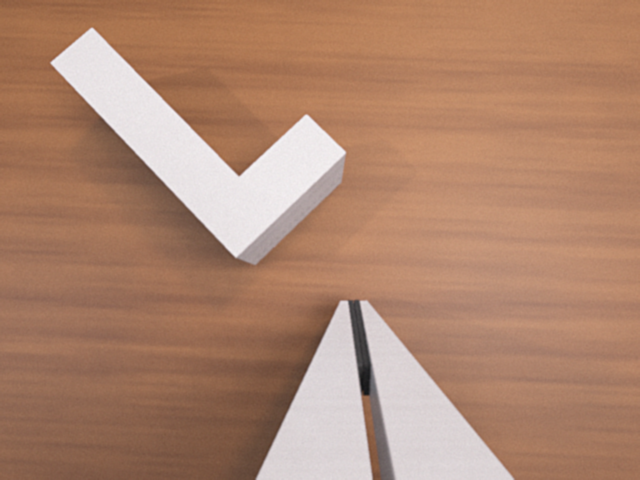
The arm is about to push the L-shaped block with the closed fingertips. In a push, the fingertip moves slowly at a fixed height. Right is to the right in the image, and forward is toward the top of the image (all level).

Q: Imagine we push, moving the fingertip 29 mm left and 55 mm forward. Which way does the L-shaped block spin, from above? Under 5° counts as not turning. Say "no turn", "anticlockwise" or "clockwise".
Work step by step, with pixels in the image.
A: The push goes from (353, 312) to (272, 159).
In the image, it goes mostly up.
The center of mass is at (208, 161). Projected to the push's height, it's at (213, 167).
The push's line passes right of the center of mass.
Pushing up, right of the center of mass, turns it counterclockwise.
Answer: anticlockwise

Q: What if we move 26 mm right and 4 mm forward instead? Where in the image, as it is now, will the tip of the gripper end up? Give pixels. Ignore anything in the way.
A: (426, 301)

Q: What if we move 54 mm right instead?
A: (510, 312)
